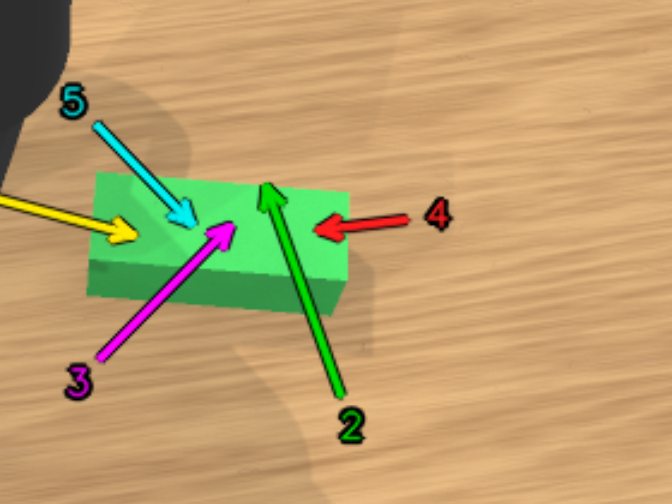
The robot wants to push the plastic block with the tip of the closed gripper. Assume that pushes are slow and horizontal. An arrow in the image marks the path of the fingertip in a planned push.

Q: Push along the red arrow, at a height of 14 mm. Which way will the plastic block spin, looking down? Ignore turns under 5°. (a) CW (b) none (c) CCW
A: b

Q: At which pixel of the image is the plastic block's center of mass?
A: (215, 245)

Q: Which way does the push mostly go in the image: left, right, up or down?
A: left

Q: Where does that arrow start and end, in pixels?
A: From (405, 219) to (319, 230)
